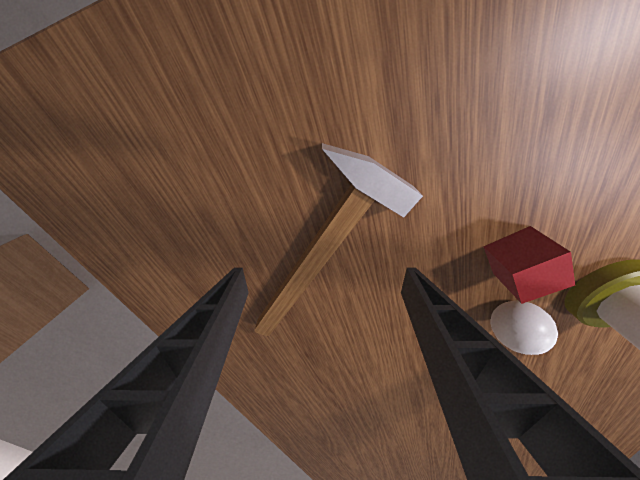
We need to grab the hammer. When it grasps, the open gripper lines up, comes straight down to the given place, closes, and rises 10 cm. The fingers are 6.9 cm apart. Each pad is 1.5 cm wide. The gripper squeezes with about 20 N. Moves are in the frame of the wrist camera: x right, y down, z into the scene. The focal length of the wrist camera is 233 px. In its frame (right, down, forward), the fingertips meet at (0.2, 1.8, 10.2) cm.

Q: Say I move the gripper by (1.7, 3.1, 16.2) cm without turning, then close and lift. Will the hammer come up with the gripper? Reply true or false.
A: false

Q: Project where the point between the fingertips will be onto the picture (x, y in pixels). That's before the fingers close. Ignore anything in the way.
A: (336, 283)

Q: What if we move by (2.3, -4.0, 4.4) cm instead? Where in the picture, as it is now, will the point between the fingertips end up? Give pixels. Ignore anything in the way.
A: (359, 205)

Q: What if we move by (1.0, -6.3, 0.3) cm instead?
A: (346, 140)

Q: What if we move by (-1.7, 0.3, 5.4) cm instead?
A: (297, 271)

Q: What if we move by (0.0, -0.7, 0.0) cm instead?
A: (324, 265)

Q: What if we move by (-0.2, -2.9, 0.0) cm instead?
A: (320, 213)

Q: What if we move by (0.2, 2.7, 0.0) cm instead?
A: (329, 342)

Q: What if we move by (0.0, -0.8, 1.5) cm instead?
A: (323, 259)

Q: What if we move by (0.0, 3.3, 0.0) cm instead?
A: (324, 355)
